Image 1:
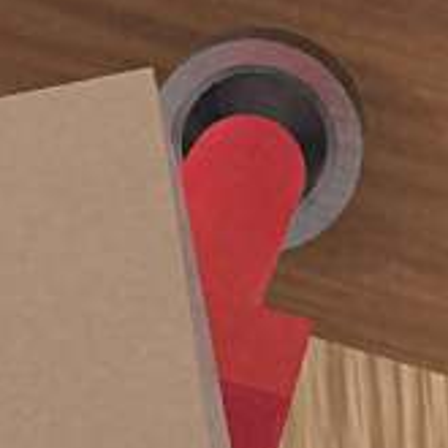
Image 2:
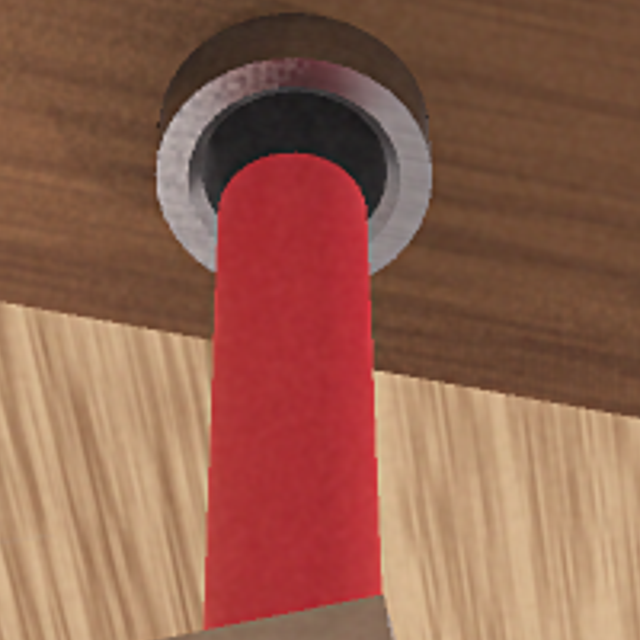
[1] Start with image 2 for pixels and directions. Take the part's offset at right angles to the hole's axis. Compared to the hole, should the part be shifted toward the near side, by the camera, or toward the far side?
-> Toward the far side, 0.9 mm.
